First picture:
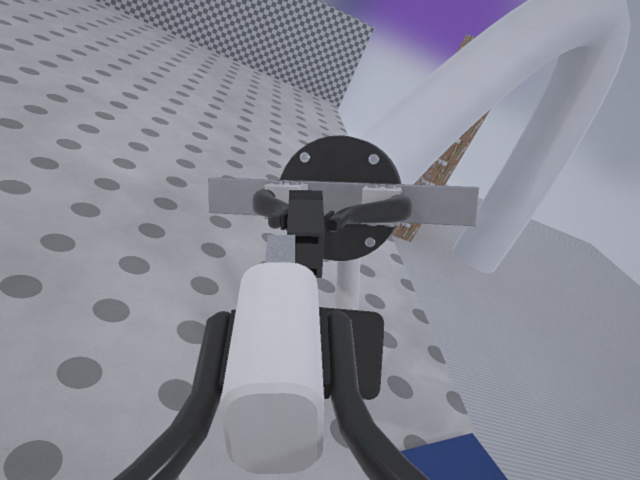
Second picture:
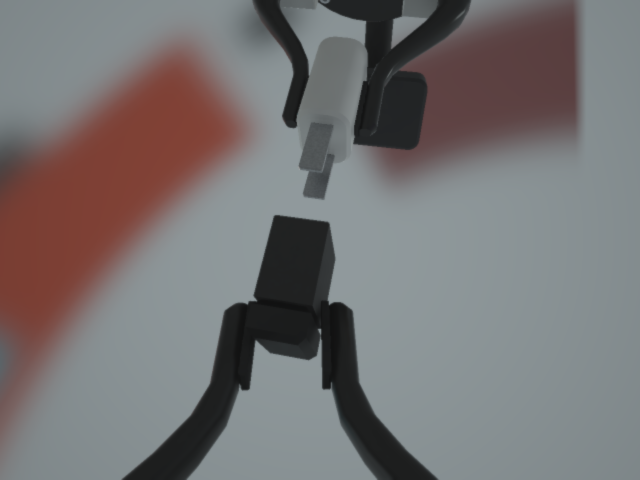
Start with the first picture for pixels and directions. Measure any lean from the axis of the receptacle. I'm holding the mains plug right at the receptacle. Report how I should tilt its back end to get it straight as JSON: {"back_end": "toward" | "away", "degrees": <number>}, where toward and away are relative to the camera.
{"back_end": "away", "degrees": 5}
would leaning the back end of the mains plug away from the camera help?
yes
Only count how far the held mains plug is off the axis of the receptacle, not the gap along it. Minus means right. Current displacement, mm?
6 mm
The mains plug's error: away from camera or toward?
Toward the camera.
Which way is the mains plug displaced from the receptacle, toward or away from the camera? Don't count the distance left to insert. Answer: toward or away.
toward
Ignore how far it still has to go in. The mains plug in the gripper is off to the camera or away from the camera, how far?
To the camera, 19 mm.
